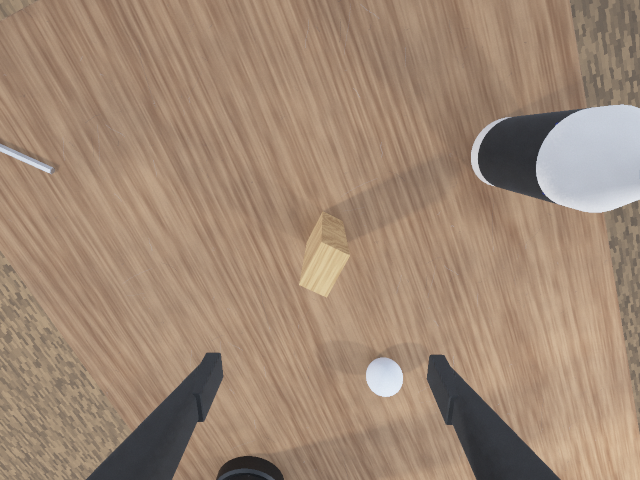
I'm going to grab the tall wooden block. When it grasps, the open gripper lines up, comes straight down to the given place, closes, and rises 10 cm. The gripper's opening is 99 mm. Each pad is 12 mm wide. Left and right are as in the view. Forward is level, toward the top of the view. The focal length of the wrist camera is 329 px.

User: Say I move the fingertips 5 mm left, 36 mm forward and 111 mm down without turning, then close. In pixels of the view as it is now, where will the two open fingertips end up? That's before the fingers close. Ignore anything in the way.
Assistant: (255, 231) and (383, 232)

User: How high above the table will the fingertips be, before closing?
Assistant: 77 mm

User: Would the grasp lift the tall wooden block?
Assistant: No.

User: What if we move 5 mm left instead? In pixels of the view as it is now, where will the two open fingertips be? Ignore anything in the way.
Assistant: (212, 365) and (416, 367)

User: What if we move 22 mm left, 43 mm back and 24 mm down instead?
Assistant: (204, 400) and (371, 402)

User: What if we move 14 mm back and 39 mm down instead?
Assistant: (243, 342) and (406, 344)

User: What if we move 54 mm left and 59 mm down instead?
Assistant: (167, 305) and (318, 306)
